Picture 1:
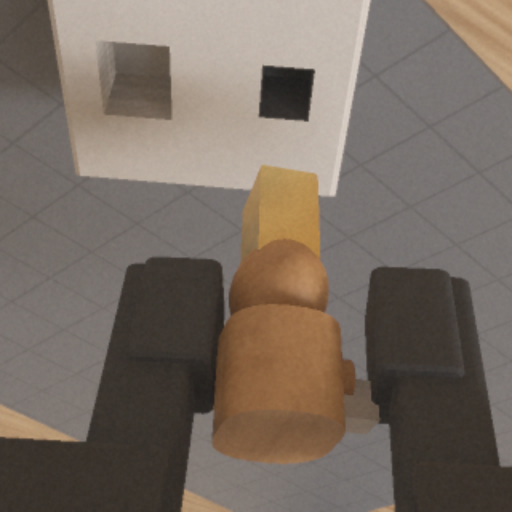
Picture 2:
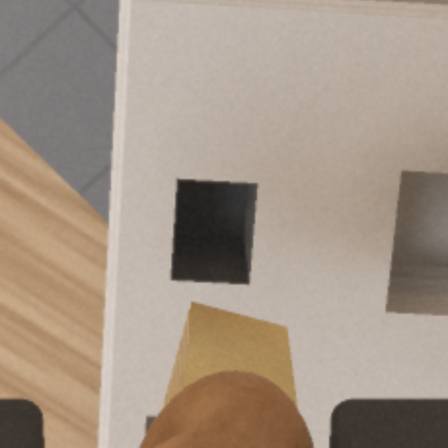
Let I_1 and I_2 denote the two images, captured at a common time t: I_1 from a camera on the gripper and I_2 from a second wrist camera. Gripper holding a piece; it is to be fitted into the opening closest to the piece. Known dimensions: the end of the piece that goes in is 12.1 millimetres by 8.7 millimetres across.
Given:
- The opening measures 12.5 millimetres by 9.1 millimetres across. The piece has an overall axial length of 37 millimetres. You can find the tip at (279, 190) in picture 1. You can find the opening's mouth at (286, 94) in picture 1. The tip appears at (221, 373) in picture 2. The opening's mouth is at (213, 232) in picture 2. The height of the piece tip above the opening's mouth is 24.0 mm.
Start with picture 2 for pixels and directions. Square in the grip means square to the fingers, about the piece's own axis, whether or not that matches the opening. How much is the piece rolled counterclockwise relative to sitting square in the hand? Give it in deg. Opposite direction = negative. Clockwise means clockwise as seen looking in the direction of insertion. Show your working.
Across its tip, its midline runs from (176, 361) to (266, 385)
Square in the fingers, that would run from (175, 372) to (268, 374)
So it's rolled about 15° clockwise
Answer: -15
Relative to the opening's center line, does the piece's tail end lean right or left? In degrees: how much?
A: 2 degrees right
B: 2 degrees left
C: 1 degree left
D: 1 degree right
B
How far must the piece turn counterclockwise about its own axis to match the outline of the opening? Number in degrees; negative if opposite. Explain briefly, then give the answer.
Across its tip, its midline runs from (176, 361) to (266, 385)
Matched to the opening, that would run from (175, 369) to (268, 376)
So it's rolled about 11° clockwise
Answer: +11
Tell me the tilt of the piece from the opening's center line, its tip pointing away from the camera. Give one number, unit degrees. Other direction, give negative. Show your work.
If it were straight, the piece would be seen about 34° from end-on
It's seen about 29° from end-on
Its tail end leans 34 - 29 = 5° closer to the camera, so its tip points farther from the camera
Answer: +5
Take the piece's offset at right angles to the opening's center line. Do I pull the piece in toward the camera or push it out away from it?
Pull it in toward the camera, 1.6 mm.
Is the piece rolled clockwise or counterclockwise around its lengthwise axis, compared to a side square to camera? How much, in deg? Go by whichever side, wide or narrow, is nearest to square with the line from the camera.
14 degrees clockwise
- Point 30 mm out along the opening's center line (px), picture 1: (277, 228)
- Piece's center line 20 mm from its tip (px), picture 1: (278, 309)
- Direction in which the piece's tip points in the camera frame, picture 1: [0.03, -0.76, 0.65]
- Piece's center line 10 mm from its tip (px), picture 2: (220, 438)
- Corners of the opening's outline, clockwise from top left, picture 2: (176, 178), (258, 183), (249, 285), (170, 280)
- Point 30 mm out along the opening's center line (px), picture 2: (222, 399)
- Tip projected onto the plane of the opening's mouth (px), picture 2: (214, 245)
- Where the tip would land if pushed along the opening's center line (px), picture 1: (285, 87)
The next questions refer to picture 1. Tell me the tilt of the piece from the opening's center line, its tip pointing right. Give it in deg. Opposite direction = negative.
-2
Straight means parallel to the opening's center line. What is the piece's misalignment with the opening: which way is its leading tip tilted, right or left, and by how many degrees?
Left, 2 degrees
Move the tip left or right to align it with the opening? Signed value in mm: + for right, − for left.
+0.2
